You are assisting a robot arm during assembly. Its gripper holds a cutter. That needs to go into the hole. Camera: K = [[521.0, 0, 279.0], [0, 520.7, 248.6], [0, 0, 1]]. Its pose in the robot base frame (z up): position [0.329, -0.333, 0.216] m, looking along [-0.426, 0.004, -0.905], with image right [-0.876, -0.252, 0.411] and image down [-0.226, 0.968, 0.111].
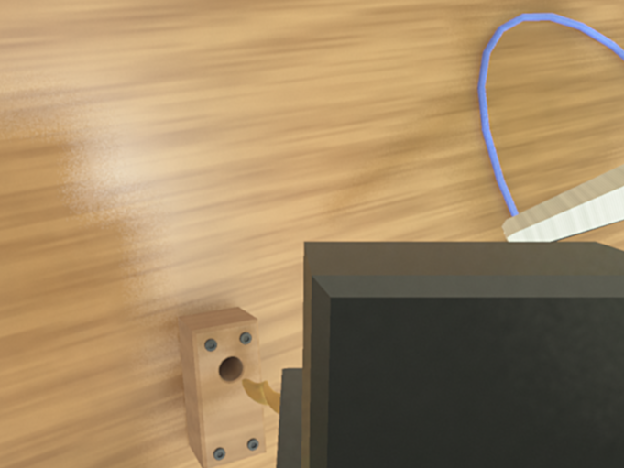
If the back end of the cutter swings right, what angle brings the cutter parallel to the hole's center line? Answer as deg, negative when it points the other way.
0

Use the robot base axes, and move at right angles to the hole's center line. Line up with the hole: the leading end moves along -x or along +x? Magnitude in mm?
3.6 mm +x

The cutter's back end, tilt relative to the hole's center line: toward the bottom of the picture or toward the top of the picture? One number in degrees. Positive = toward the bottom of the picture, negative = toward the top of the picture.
-10

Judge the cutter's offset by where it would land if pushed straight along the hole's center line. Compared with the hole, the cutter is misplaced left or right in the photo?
Right

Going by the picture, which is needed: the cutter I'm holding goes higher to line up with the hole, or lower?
higher

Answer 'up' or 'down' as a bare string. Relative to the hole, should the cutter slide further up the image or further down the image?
up

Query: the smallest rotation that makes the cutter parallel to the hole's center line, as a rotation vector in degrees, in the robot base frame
[-10, -3, 0]

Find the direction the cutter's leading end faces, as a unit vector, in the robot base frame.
[-0.05, 0.17, -0.98]
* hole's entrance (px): x=231, y=369
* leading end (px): x=250, y=385
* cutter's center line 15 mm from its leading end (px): x=268, y=394
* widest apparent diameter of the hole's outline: 27 px
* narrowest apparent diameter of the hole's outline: 23 px
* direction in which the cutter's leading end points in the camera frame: [-0.40, 0.07, 0.91]
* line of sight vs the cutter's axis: 23°
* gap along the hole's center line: 10.3 mm
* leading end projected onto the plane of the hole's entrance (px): x=239, y=375
